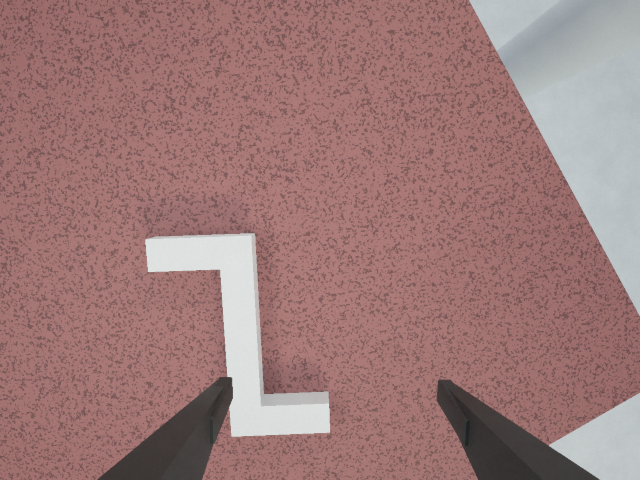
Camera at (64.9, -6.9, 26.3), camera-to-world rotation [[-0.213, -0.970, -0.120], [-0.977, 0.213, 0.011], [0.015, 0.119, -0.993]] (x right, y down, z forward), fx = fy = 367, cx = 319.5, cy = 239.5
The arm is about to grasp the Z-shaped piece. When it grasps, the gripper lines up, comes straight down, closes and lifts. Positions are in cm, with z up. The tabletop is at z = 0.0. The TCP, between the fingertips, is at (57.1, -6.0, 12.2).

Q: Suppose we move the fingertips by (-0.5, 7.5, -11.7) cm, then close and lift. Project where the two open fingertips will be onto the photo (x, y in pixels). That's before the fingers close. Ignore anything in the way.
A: (169, 332) and (283, 333)

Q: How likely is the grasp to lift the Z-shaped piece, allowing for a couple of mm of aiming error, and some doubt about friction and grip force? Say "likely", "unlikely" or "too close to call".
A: likely
